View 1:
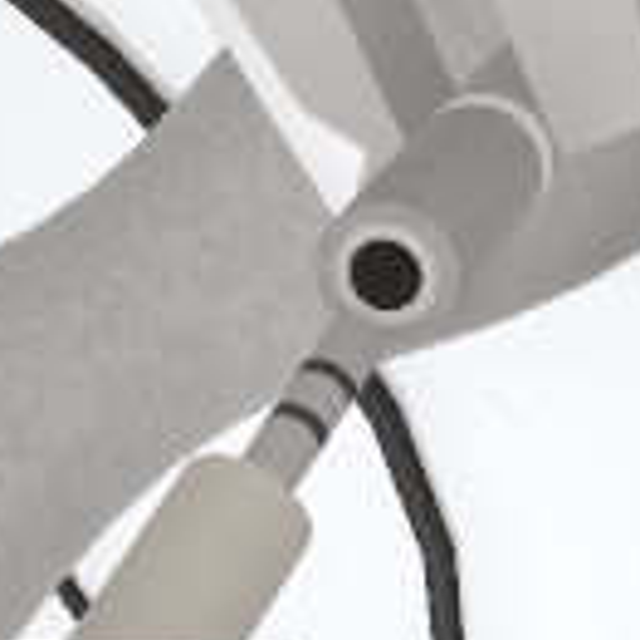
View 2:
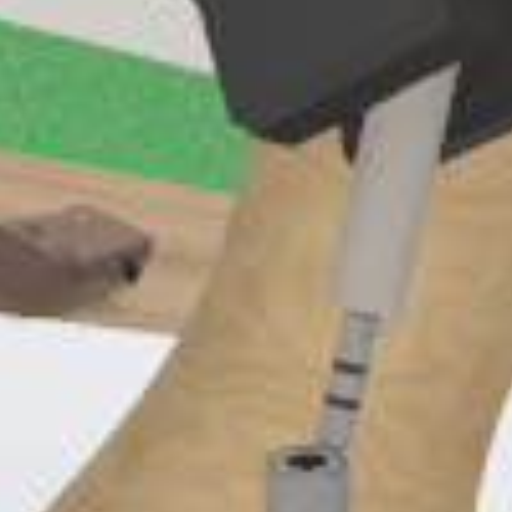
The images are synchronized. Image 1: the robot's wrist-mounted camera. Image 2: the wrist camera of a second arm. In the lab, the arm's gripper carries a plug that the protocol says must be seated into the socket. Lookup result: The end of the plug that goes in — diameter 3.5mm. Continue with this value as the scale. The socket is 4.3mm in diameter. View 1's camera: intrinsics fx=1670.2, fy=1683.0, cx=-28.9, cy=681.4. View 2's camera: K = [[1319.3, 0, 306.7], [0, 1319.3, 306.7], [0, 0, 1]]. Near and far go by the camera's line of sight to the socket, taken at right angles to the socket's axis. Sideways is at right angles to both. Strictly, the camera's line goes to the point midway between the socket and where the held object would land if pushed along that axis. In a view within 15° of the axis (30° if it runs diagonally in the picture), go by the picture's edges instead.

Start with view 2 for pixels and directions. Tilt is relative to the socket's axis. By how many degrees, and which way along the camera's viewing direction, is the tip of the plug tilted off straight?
13° toward the camera
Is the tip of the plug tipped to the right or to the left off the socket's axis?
Left
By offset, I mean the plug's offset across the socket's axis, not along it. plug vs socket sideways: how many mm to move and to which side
3 mm, left
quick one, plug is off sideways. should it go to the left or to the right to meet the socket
to the left
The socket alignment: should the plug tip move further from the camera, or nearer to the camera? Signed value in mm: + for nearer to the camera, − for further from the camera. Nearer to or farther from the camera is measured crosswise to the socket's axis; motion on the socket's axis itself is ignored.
2
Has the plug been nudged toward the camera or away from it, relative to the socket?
Away from it
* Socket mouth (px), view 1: [384, 275]
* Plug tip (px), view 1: [361, 332]
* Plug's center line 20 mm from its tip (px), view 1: [191, 589]
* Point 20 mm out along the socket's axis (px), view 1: [234, 447]
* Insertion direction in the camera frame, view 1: [0.52, -0.57, 0.64]
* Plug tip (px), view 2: [332, 447]
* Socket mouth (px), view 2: [306, 461]
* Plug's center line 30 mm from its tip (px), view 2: [398, 151]
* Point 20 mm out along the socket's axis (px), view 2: [306, 264]
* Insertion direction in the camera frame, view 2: [0.00, 0.96, 0.28]
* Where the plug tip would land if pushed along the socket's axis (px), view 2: [332, 451]
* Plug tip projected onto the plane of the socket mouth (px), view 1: [364, 327]
